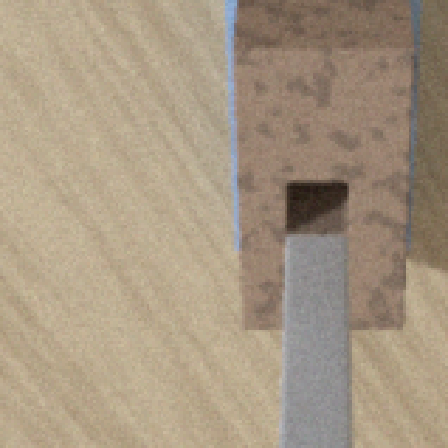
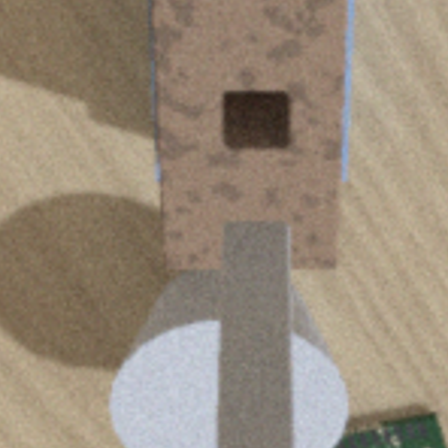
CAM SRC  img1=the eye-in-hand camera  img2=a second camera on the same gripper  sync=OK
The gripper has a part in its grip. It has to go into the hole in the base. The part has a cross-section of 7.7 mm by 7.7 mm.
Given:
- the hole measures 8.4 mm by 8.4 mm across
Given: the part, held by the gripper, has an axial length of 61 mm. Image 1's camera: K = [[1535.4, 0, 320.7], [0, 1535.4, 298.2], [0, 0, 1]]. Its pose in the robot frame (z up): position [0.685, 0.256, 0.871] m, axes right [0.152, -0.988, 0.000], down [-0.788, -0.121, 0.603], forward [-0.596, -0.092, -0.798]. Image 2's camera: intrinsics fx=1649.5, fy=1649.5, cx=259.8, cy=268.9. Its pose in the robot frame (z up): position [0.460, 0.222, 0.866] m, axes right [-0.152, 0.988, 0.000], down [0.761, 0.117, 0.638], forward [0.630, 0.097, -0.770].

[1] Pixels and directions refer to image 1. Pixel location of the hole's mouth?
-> (318, 209)

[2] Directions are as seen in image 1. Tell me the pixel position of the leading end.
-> (317, 261)

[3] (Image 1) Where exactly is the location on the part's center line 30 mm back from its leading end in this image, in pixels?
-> (316, 426)

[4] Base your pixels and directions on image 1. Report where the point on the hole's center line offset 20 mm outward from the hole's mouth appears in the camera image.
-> (318, 299)

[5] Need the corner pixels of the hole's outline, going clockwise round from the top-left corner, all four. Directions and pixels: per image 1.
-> (286, 182), (350, 182), (349, 234), (287, 234)

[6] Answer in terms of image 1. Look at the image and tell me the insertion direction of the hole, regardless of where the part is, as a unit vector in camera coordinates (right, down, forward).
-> [0.00, -0.60, 0.80]

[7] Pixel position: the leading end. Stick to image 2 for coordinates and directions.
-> (256, 247)

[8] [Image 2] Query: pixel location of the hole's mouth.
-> (255, 121)

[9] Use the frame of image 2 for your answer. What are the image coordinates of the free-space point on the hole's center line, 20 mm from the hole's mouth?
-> (255, 222)

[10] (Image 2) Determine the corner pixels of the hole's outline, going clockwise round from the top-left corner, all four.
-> (220, 91), (290, 91), (289, 149), (221, 149)

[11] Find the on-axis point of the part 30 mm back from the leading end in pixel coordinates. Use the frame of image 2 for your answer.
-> (255, 435)

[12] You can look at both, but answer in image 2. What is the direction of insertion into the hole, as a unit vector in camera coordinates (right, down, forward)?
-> [0.00, -0.64, 0.77]

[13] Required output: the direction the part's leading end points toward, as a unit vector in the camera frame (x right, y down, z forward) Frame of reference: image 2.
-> [0.00, -0.64, 0.77]

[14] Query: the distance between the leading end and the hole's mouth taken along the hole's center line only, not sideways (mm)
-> 18.5 mm

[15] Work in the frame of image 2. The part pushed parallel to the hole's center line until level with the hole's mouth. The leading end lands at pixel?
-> (256, 153)

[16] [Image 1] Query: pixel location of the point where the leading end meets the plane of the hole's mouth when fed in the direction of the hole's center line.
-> (317, 178)

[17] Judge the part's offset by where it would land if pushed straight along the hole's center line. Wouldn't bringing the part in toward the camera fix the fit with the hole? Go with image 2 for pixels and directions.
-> Yes

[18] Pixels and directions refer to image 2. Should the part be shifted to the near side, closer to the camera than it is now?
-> Yes

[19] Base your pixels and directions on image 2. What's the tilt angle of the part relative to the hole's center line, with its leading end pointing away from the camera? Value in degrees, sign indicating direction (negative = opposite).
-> 0

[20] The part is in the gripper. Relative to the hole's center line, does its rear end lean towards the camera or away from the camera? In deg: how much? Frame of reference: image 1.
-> 0°
